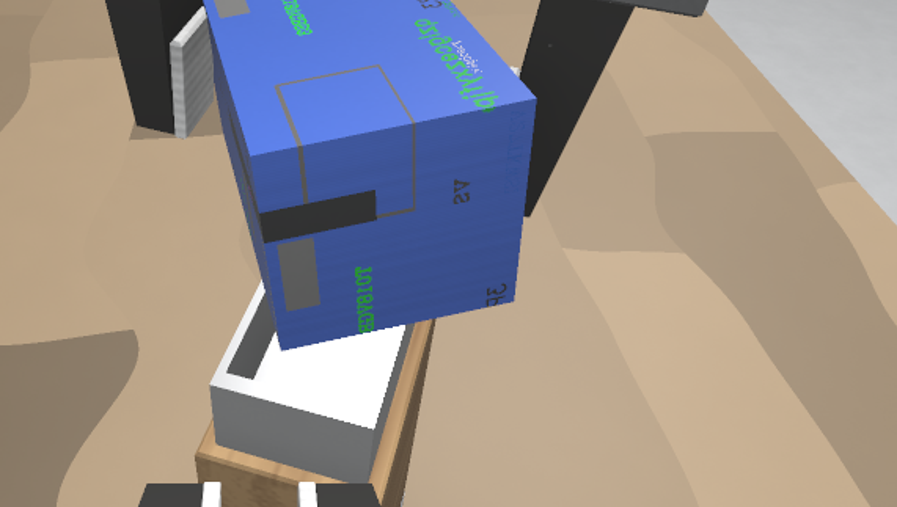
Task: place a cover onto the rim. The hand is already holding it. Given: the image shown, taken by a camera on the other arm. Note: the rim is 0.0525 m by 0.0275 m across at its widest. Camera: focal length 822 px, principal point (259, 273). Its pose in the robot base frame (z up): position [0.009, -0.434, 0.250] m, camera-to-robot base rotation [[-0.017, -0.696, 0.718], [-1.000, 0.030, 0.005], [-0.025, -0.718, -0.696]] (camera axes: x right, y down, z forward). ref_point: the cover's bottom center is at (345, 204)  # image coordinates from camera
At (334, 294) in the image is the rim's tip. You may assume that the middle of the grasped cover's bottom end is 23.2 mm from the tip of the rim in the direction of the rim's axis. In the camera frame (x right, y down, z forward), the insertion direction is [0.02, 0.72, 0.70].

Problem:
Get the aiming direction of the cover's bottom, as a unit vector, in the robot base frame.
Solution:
[-0.05, -0.10, -0.99]

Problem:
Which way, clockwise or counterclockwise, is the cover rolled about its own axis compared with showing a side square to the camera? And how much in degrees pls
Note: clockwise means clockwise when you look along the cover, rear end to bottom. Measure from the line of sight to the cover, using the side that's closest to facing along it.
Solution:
12° counterclockwise

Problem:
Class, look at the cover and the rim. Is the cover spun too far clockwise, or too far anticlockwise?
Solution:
anticlockwise

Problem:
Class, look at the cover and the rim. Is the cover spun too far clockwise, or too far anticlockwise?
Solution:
anticlockwise

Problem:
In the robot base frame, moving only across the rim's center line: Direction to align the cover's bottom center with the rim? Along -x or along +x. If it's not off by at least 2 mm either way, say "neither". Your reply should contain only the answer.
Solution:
+x

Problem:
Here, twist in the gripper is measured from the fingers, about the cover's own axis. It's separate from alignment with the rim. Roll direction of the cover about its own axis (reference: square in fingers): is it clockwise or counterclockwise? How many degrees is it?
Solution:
29° counterclockwise

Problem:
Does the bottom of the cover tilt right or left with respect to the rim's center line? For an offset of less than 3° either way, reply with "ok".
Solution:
right

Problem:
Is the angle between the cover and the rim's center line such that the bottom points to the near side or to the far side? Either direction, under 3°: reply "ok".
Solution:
ok

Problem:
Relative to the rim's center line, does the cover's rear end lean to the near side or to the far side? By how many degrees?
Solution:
2° to the far side

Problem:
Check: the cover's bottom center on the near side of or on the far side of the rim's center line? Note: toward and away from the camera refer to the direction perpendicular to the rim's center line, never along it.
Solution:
near side

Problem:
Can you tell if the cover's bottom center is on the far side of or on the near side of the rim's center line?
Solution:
near side

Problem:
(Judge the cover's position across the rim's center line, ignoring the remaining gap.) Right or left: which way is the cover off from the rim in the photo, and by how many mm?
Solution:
Right, 1 mm

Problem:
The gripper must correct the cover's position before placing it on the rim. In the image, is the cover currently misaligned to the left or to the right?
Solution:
To the right

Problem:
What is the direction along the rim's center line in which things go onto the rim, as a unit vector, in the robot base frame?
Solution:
[0.00, 0.00, -1.00]

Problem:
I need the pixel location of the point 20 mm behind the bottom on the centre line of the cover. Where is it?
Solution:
(337, 92)

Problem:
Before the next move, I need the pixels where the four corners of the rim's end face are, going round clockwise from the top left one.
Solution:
(304, 193), (437, 219), (373, 429), (209, 384)

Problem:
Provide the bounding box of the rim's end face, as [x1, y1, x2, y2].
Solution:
[209, 193, 437, 429]

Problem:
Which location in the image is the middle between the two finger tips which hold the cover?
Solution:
(332, 151)

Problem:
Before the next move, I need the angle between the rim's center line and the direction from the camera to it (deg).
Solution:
44

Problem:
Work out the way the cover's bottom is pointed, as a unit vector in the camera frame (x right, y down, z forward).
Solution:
[0.12, 0.74, 0.66]

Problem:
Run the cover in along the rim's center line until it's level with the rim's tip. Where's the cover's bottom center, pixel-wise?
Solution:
(339, 305)

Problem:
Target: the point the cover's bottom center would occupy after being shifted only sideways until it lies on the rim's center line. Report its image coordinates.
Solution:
(340, 193)

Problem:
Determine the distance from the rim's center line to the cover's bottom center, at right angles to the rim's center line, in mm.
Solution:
3
